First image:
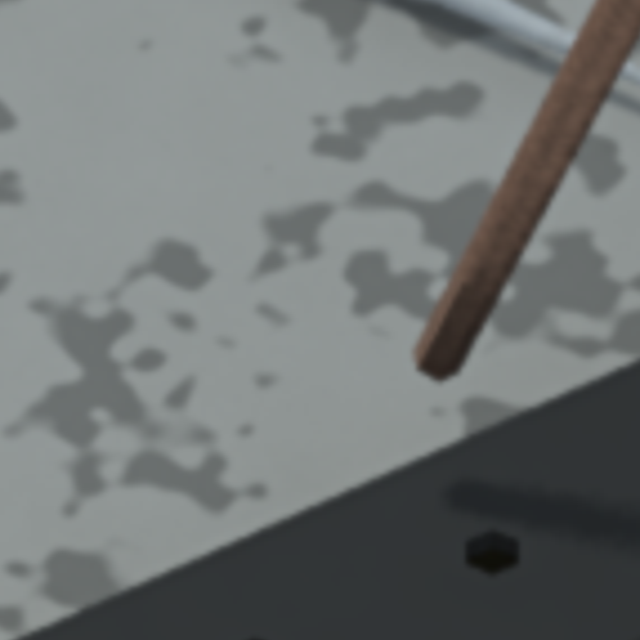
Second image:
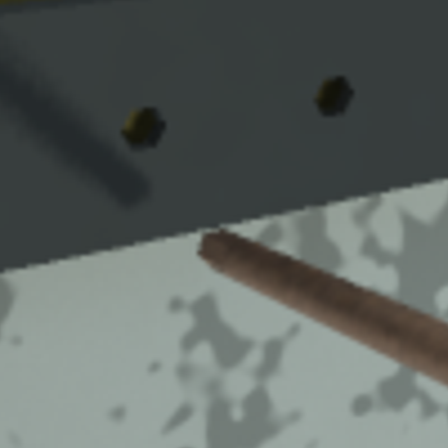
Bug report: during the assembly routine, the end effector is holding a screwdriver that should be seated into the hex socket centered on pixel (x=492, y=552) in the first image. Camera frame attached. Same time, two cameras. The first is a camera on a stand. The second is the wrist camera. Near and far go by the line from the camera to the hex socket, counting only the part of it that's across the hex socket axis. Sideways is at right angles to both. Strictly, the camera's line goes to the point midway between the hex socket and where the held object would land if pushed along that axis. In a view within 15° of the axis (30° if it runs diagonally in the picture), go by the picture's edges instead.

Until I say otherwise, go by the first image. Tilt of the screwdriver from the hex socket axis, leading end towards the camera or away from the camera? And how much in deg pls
5 deg away

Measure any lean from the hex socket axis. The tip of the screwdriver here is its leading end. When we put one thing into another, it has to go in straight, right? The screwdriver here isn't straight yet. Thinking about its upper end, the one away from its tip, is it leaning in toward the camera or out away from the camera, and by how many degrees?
In toward the camera, 5 degrees.

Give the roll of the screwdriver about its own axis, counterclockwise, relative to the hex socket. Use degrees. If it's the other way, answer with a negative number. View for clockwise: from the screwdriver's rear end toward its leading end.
+9

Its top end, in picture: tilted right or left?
right

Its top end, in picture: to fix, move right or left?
left

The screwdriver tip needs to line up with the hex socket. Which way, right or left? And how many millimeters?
4 mm right

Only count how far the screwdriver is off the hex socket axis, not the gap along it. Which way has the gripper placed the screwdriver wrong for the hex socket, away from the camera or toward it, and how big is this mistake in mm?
Away from the camera, 6 mm.

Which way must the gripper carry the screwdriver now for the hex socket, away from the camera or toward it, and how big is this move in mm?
Toward the camera, 6 mm.
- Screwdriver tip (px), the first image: (434, 364)
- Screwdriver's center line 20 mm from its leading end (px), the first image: (533, 176)
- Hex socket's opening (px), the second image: (144, 129)
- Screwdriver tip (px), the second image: (217, 248)
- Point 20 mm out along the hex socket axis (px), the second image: (263, 192)
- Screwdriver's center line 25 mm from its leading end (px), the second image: (293, 283)
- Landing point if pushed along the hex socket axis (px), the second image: (145, 207)
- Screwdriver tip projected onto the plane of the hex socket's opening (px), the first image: (439, 487)
